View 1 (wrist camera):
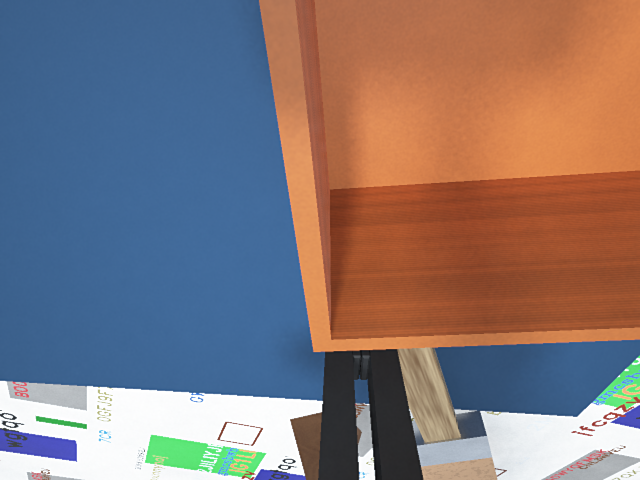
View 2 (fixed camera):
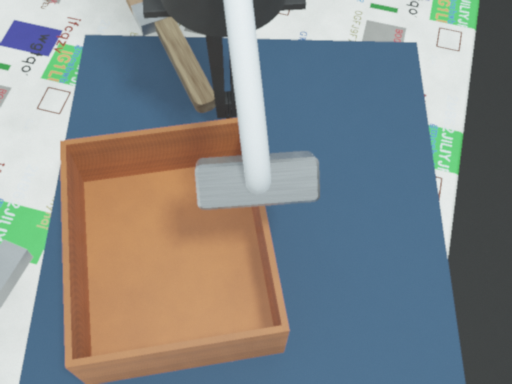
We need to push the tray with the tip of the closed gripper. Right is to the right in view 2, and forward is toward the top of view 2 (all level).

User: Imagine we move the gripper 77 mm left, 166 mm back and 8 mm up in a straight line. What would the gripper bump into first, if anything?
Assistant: The tray
